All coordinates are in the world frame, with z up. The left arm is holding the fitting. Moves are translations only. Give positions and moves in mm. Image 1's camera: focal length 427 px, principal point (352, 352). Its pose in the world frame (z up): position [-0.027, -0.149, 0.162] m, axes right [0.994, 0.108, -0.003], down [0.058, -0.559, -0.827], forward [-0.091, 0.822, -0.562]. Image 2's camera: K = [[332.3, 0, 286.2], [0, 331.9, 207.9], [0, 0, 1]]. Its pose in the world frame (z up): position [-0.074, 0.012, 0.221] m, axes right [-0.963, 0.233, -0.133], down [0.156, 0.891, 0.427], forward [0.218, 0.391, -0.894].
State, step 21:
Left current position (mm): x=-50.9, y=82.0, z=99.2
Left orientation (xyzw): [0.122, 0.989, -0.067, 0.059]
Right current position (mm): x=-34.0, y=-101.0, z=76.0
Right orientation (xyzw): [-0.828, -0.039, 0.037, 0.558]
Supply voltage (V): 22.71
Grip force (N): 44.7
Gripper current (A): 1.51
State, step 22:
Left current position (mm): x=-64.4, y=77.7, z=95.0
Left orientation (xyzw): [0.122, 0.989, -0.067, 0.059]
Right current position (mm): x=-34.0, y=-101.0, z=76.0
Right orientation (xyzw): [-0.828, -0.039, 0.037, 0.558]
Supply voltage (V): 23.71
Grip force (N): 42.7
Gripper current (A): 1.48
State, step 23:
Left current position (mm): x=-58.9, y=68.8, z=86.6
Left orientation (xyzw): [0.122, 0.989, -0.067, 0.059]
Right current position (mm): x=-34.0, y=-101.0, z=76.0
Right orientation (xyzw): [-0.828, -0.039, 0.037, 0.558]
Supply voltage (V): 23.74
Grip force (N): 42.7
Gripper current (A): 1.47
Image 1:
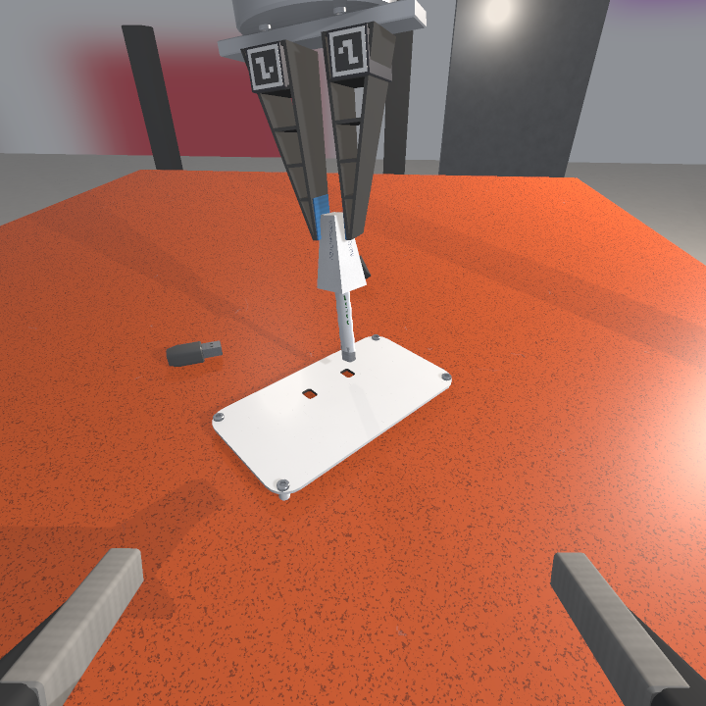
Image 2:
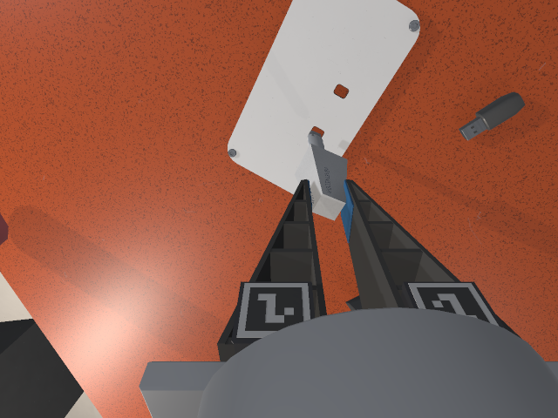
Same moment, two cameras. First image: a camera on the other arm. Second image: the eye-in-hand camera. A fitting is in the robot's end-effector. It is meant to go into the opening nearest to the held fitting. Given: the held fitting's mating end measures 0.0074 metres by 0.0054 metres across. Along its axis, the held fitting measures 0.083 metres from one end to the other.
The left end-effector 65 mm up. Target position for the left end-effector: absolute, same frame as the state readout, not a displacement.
x=-58.9, y=68.8, z=151.6

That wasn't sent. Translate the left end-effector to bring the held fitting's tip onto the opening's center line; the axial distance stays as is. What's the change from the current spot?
x=-1.1, y=0.8, z=0.0
